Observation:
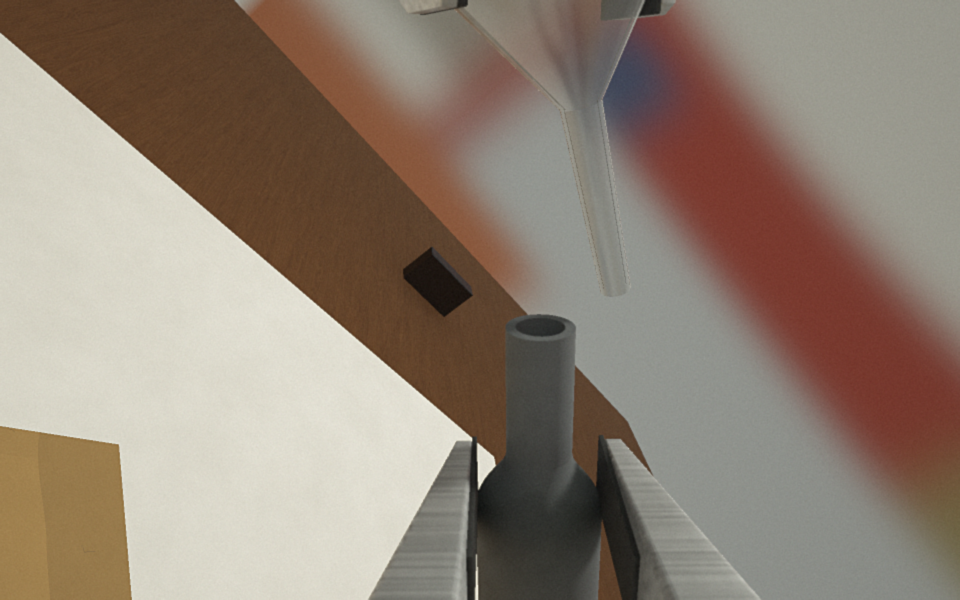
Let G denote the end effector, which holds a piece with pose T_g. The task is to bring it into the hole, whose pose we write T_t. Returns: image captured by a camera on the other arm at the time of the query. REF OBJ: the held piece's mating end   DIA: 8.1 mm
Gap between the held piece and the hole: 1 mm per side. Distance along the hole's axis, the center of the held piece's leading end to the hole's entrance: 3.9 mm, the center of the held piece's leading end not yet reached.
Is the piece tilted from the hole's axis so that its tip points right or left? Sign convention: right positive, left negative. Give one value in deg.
12
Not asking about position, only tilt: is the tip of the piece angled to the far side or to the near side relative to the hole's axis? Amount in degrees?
Far side, 9°
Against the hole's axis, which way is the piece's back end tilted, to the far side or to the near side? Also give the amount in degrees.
Near side, 9°
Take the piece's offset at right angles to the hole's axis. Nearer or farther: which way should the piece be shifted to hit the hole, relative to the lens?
Nearer
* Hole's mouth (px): [540, 326]
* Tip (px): [615, 289]
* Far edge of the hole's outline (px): [542, 317]
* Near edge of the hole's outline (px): [538, 336]
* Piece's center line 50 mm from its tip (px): [570, 49]
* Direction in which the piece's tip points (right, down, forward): [0.25, 0.86, 0.43]
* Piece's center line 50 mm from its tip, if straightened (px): [628, 39]
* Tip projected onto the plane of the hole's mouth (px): [614, 306]
